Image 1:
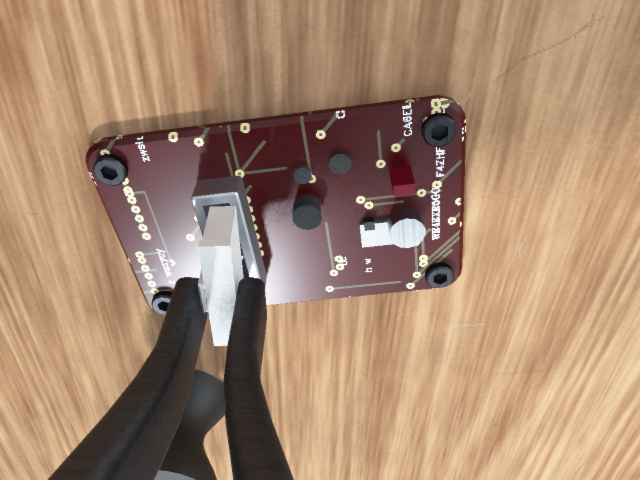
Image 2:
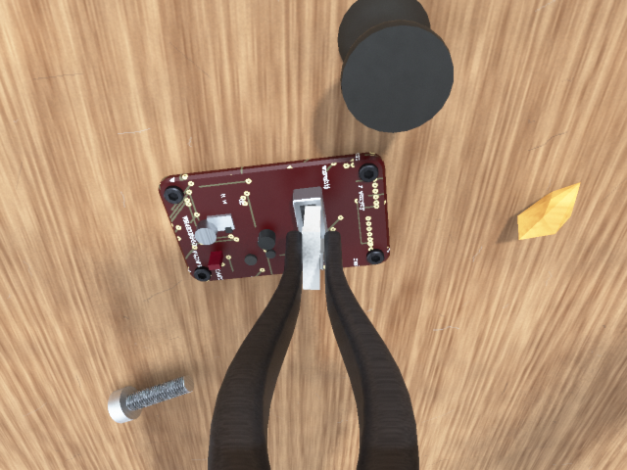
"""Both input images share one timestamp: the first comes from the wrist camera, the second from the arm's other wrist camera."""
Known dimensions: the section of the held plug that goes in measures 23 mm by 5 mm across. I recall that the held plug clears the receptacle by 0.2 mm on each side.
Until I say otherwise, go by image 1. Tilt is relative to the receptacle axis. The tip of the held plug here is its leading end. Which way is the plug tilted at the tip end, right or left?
Left
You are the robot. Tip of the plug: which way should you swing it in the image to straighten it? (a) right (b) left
a
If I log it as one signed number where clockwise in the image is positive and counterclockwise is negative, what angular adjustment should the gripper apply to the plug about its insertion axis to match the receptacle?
-8°
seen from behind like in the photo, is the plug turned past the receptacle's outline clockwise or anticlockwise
clockwise
